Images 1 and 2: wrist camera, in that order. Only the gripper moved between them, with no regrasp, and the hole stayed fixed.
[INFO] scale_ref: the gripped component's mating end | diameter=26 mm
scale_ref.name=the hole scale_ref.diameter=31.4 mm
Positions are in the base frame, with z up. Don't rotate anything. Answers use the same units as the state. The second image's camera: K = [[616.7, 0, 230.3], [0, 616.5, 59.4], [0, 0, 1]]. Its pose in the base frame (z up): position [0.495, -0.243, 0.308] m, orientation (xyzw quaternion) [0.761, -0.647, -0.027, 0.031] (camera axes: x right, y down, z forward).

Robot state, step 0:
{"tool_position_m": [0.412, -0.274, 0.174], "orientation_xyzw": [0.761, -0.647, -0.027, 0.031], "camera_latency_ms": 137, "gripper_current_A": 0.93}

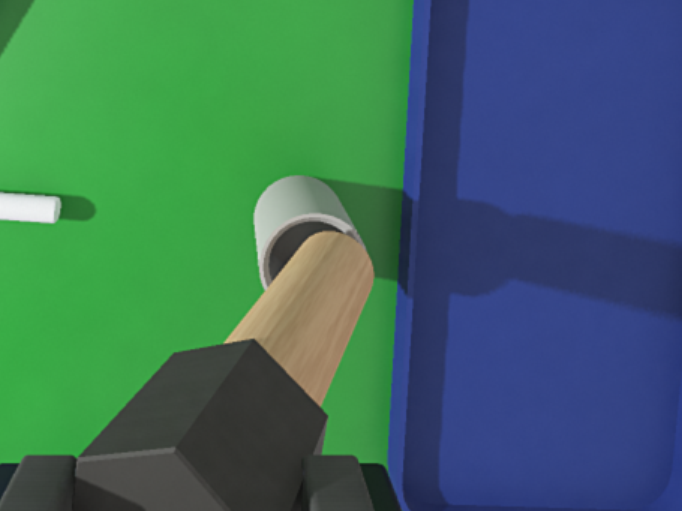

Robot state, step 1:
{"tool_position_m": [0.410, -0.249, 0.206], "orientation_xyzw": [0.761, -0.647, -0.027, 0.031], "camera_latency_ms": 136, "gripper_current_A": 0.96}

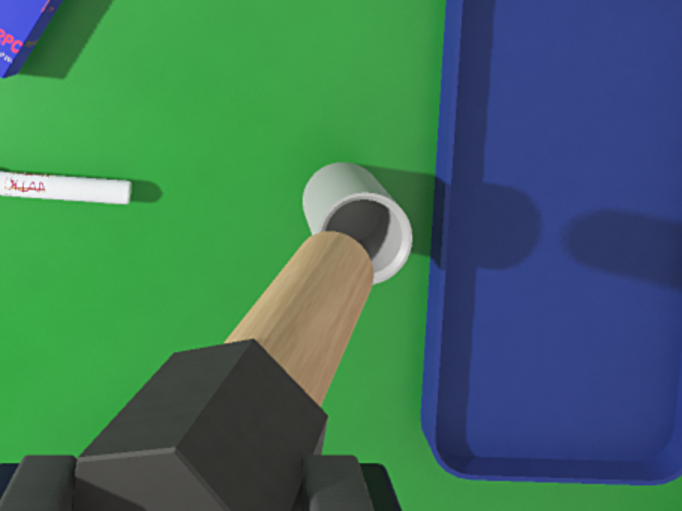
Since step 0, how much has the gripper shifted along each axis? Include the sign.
[-0.002, 0.025, 0.032]
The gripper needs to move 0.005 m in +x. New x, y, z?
[0.415, -0.249, 0.206]
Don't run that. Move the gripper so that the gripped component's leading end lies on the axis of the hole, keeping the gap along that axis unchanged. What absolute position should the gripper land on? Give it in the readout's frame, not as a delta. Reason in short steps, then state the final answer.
Now at [0.410, -0.249, 0.206]
Move by [-0.002, -0.019, 0.000]
x: 0.410 - 0.002 = 0.408
y: -0.249 - 0.019 = -0.268
z: 0.206 + 0.000 = 0.206
Answer: [0.408, -0.268, 0.206]
